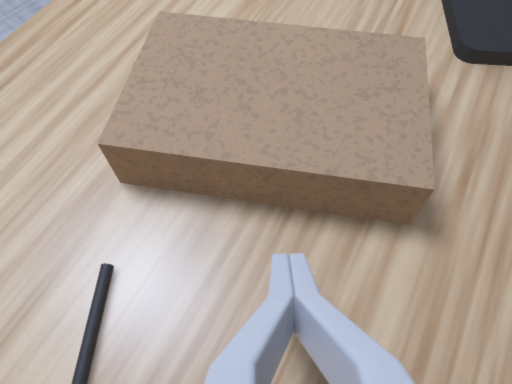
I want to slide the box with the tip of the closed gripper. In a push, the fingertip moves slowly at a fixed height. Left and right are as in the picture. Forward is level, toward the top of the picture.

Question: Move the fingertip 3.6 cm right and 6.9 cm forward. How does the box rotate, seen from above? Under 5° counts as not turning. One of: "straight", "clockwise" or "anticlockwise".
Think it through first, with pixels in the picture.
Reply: The push goes from [288, 272] to [364, 118].
In the picture, it goes mostly up.
The center of mass is at [274, 109]. Projected to the push's height, it's at [274, 97].
The push's line passes right of the center of mass.
Pushing up, right of the center of mass, turns it counterclockwise.
Answer: anticlockwise

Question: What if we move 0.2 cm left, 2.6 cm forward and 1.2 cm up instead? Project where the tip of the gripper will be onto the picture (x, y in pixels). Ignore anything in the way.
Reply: [281, 189]

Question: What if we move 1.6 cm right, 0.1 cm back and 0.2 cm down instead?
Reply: [333, 278]
